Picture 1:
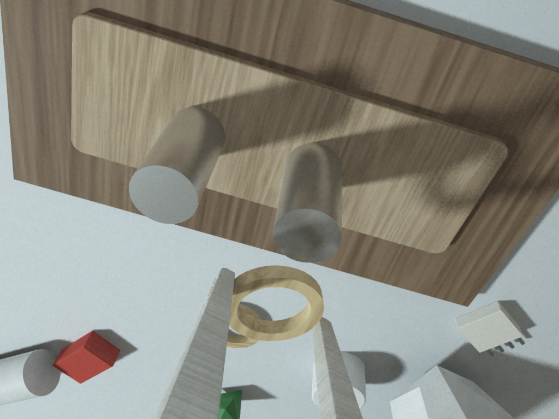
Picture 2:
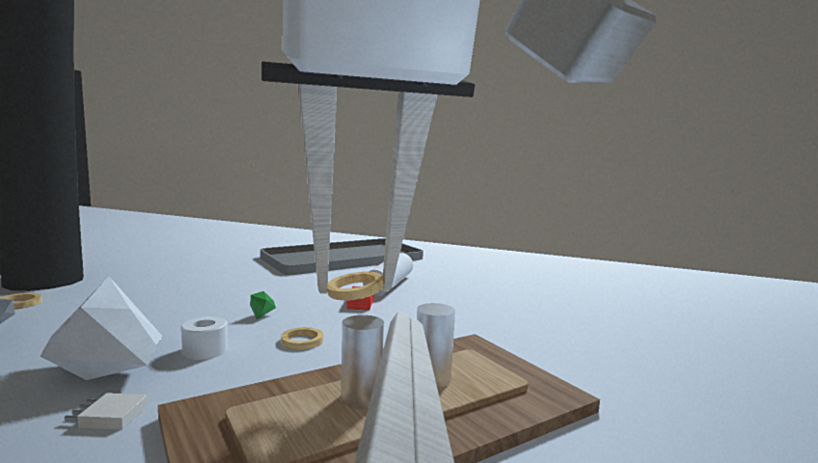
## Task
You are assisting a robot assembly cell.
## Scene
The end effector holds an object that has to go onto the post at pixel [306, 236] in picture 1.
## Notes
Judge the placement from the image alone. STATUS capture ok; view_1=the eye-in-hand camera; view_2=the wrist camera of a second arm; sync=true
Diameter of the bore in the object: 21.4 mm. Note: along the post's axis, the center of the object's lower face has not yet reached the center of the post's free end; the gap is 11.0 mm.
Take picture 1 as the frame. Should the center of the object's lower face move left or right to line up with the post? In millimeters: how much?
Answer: 7.5 mm right
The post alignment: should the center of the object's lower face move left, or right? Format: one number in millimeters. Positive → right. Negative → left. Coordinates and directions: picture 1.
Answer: 7.5
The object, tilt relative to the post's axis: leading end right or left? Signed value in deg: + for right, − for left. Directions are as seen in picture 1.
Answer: -9
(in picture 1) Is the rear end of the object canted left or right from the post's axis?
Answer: right
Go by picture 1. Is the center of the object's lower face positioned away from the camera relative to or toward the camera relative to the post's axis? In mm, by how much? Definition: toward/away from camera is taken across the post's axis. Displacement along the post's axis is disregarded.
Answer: 16.2 mm away
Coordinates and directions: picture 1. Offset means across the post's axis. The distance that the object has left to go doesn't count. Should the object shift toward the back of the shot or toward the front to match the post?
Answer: Toward the front
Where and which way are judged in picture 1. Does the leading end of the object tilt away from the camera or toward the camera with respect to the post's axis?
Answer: toward
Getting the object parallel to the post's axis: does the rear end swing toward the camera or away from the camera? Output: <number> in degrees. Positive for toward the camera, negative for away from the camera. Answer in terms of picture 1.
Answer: 4
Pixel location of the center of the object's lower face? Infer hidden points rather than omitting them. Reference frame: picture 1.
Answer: (273, 298)
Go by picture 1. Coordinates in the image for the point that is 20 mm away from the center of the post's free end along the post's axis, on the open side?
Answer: (302, 284)
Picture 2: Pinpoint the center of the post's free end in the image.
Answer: (363, 322)
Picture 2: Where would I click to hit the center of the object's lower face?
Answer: (355, 289)
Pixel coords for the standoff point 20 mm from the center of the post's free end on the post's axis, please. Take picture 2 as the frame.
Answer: (364, 282)
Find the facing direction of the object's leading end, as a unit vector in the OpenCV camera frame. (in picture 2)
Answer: [0.12, 0.97, 0.23]
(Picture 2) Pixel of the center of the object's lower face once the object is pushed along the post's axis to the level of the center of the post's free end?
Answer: (355, 310)
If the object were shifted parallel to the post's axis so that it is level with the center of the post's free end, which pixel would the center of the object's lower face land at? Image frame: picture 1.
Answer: (277, 273)
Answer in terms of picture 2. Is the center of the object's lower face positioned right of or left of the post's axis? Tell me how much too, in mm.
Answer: 4.0 mm left
